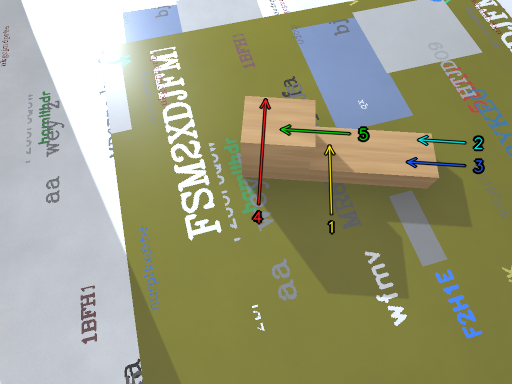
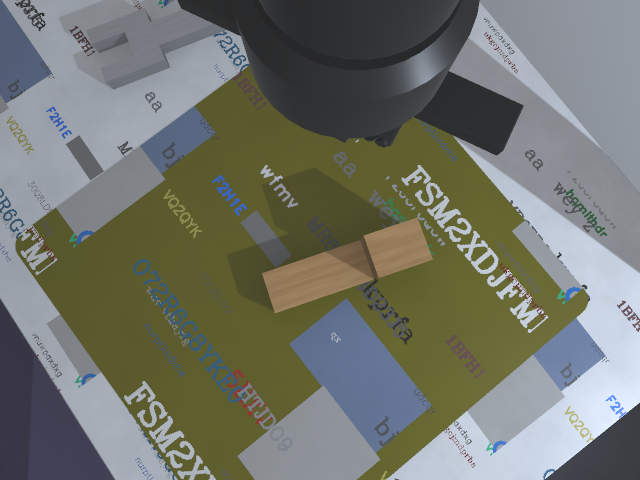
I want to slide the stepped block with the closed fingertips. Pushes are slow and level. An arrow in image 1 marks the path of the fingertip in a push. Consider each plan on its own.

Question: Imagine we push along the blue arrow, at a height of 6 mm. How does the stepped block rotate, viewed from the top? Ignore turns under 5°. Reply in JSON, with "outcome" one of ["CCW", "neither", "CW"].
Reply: {"outcome": "neither"}

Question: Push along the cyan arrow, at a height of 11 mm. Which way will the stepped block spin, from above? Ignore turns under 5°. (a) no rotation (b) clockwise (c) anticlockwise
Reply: a
